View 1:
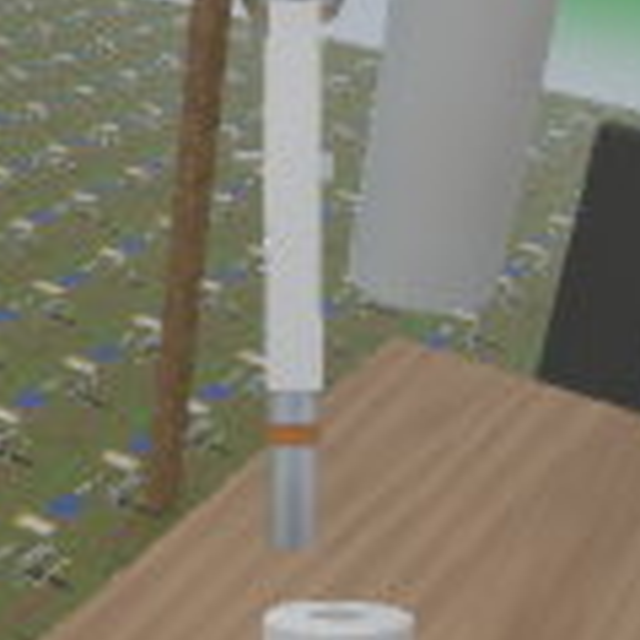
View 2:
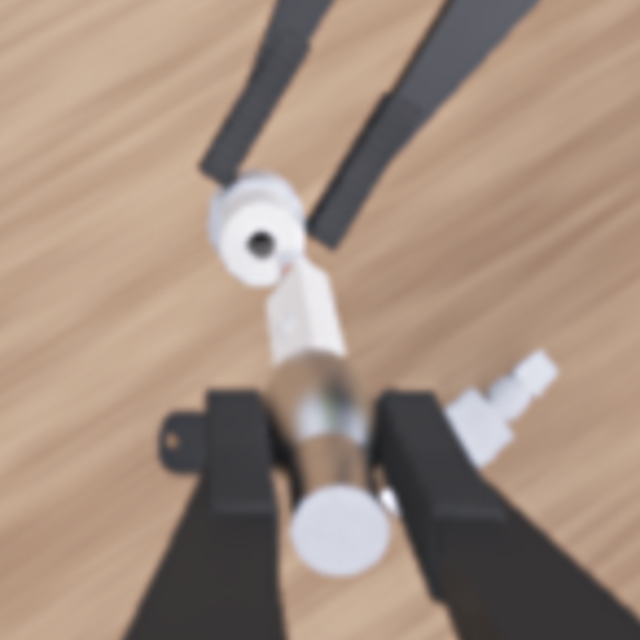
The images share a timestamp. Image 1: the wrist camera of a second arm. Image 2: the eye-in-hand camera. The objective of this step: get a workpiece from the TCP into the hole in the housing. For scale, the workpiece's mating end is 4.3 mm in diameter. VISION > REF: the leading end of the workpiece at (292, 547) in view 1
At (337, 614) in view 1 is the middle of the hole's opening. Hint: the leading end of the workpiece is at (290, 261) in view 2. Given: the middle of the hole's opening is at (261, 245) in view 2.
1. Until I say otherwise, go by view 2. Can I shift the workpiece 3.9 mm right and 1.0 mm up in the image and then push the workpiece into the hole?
Not yet. That move goes the wrong way. Swing the workpiece's rear end 3° up in the image, pivoting on its tip. Move the workpiece 3.9 mm left and 1.0 mm up in the image. Then push it straight in.
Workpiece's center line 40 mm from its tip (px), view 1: (292, 53)
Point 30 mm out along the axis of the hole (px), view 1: (342, 247)
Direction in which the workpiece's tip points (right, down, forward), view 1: [0.00, 1.00, 0.02]
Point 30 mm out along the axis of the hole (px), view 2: (275, 300)
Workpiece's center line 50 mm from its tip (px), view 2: (317, 404)
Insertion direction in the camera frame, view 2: [0.03, -0.14, 0.99]
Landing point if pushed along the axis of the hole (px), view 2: (287, 252)
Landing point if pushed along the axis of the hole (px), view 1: (292, 616)
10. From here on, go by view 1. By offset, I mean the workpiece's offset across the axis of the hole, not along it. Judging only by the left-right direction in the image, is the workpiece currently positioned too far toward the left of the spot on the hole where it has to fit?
Yes
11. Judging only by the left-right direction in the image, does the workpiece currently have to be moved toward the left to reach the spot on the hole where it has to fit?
No
